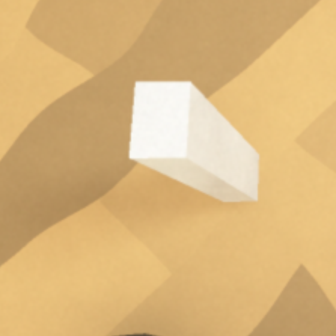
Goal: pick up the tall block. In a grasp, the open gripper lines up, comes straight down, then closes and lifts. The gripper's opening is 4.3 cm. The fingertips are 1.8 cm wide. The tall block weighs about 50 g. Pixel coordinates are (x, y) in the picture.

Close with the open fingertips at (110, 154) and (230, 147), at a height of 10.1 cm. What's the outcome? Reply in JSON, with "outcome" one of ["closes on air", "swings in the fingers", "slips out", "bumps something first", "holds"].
{"outcome": "holds"}
